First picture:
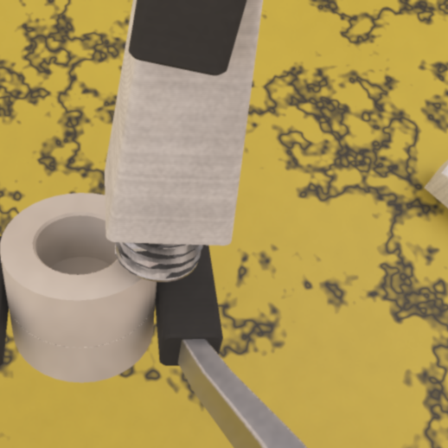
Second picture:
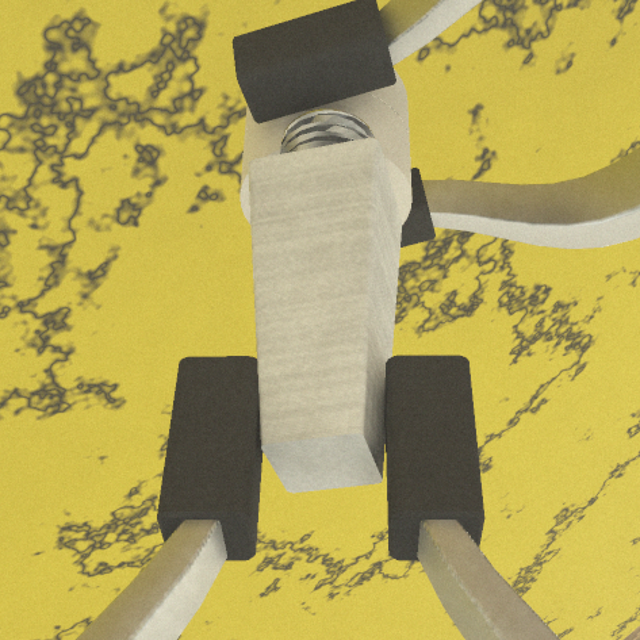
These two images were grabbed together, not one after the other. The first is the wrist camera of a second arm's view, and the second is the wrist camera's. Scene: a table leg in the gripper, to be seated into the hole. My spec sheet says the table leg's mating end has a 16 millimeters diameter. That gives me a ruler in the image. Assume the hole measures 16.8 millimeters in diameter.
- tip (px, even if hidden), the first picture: [156, 253]
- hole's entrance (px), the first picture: [79, 241]
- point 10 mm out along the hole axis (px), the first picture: [77, 200]
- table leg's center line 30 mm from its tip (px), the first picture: [177, 112]
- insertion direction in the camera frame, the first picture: [0.03, 0.75, 0.66]
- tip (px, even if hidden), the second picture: [328, 143]
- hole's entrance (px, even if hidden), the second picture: [326, 202]
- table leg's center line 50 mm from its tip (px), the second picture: [324, 399]
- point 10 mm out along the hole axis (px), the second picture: [325, 246]
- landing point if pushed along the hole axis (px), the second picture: [328, 141]
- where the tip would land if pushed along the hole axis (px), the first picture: [156, 255]
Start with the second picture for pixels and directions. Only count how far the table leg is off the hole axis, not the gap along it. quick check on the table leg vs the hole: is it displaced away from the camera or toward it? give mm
toward the camera, 15 mm
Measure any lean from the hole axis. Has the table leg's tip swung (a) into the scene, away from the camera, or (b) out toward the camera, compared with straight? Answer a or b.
a
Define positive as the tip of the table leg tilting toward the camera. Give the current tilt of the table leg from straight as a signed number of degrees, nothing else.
-3
